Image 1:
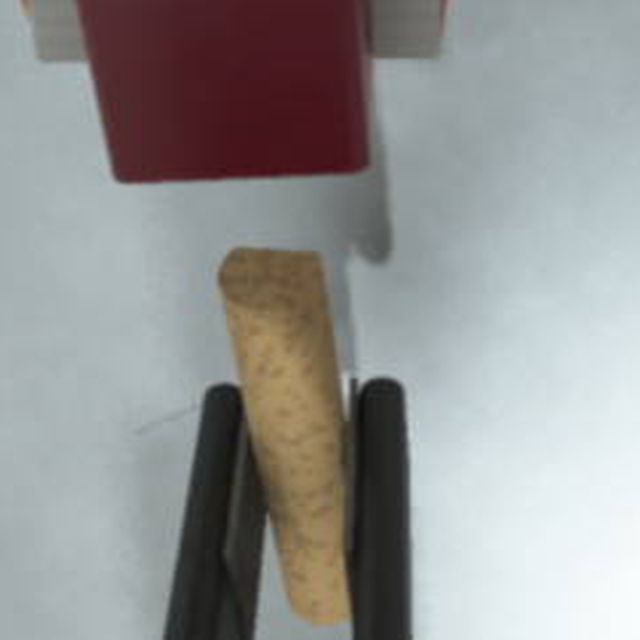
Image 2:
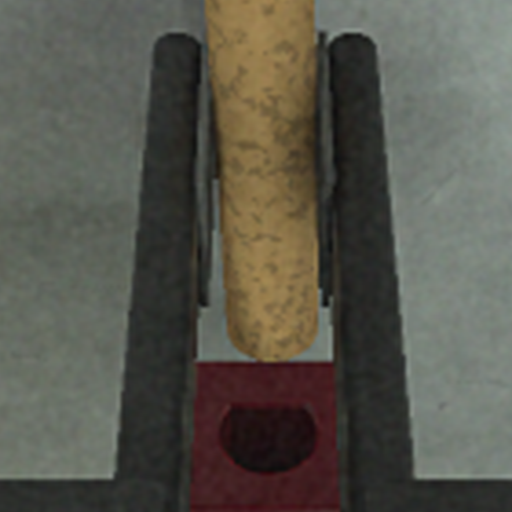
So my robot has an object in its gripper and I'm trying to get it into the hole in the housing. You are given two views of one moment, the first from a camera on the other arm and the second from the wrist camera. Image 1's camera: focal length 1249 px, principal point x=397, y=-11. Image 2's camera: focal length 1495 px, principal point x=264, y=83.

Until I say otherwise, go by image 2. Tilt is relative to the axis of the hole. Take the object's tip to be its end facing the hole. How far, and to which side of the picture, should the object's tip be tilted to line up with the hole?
2° to the left

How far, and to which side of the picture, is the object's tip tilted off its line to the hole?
2° to the right

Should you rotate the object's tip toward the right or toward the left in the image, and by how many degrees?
Toward the left, 2°

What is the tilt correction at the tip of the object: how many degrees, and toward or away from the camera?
2° away from the camera

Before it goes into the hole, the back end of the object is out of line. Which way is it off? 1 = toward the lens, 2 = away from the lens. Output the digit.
2

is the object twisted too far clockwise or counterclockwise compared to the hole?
counterclockwise

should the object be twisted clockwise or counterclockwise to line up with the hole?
clockwise

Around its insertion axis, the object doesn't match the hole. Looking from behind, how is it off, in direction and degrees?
Counter-clockwise by 11°
